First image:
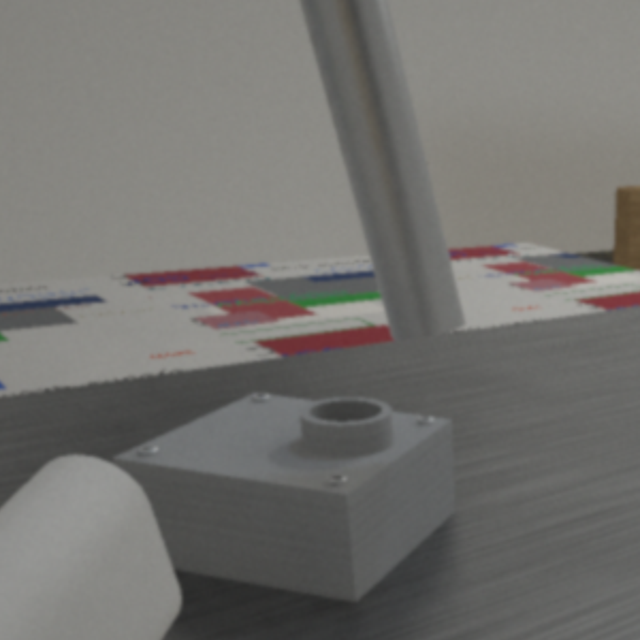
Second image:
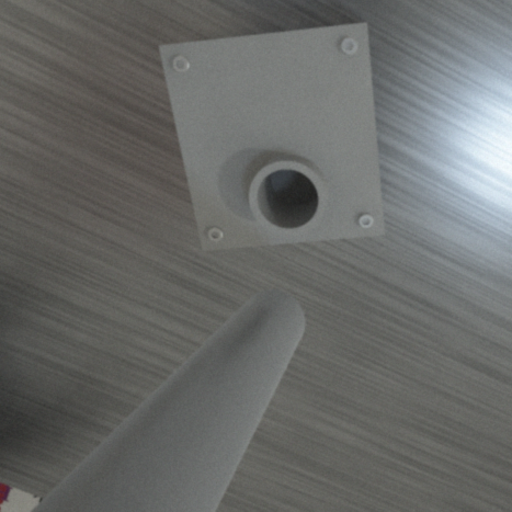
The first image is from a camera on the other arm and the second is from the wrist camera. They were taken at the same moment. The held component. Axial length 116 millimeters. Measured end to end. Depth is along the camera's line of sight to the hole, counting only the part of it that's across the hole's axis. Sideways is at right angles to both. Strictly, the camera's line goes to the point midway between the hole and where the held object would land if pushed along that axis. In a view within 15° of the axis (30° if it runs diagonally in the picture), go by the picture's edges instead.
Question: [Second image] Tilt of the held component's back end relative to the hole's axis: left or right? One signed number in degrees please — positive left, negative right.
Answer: 7
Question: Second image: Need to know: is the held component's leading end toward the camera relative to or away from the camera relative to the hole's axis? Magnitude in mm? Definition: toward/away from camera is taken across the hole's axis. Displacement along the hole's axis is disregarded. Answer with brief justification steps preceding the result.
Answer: The second image: leading end at (272,321), hole at (287,199)
The first image: leading end at (429,330), hole at (345,410)
Let g be the gap along the axis, d the offset away from the second image's camera, and s the offset to the right in the second image
s ≈ 8.1 mm
In the second image it looks 31.2 mm out along the axis: 0.31 g + 0.95 d - 0.08 s = 31.2
In the first image it looks 17.9 mm out along the axis: 0.95 g - 0.26 d + 0.16 s = 17.9
Solving: g = 24.5 mm, d = 25.5 mm
=> Away, 25.5 mm
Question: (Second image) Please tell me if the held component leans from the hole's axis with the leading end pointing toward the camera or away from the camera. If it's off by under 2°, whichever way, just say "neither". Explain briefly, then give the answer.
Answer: Leading end at (272,321)
50 mm back along its center line: (215,400)
If it were straight, that would be at (230,454)
The difference has a component of 41.9 px toward the camera
At about 4.44 px/mm, that's 41.9 / 4.44 = 9.4 mm
Its back end leans asin(9.4 / 50) = 11° that way, so its leading end points away from the camera
=> Away
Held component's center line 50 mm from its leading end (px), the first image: (369,97)
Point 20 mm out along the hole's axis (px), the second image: (277,221)
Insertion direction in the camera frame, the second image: [0.03, -0.36, 0.93]
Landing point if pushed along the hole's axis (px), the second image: (285,282)
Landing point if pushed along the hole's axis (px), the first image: (433,429)
